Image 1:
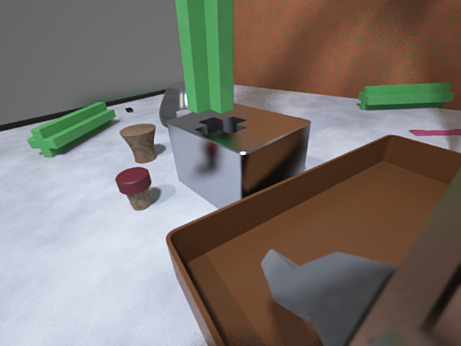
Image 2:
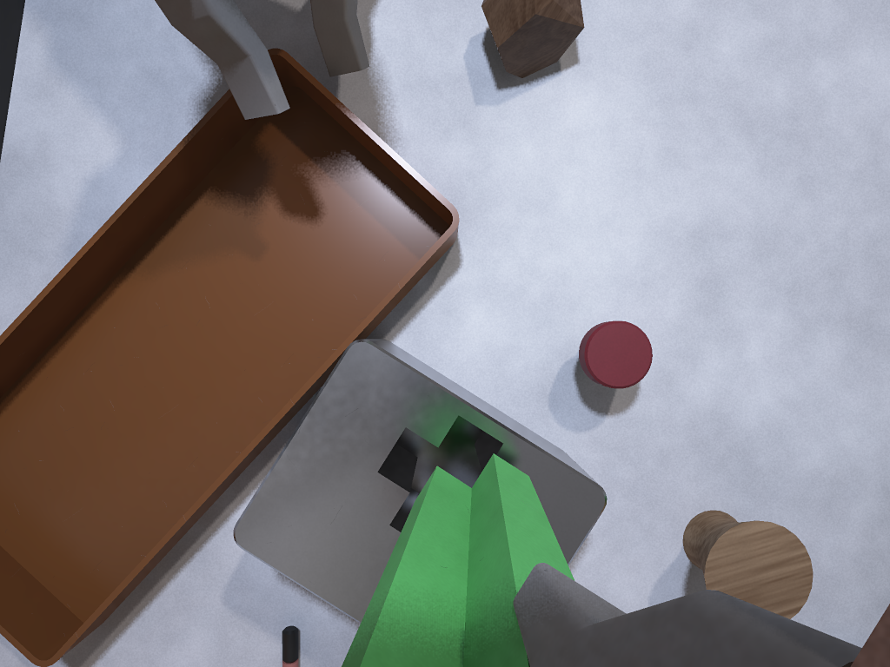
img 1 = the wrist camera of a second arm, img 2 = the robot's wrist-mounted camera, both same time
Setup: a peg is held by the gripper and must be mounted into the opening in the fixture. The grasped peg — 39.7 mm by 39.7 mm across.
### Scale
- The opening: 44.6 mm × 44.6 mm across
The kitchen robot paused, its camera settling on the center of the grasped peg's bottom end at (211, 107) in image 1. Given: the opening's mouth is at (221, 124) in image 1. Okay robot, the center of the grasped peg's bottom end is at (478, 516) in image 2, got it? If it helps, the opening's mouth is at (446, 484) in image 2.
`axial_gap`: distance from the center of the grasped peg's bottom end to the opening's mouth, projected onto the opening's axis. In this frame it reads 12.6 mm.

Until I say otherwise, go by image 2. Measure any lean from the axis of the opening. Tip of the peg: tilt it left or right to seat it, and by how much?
Left by 3°

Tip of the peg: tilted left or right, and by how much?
Right by 3°

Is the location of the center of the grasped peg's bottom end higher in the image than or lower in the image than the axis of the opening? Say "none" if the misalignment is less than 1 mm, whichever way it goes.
Lower

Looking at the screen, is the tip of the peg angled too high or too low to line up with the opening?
Too low

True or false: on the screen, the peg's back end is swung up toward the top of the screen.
True
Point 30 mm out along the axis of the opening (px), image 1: (218, 87)
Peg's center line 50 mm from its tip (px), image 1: (208, 40)
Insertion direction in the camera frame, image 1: [0.05, 0.85, 0.52]
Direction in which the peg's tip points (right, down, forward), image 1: [0.01, 0.83, 0.56]
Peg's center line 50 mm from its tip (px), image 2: (478, 570)
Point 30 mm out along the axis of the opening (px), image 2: (446, 509)
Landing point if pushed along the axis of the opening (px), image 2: (476, 505)
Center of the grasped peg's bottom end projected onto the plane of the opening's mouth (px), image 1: (213, 121)

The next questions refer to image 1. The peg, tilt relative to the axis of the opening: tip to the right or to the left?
Left

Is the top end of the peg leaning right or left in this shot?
Right.
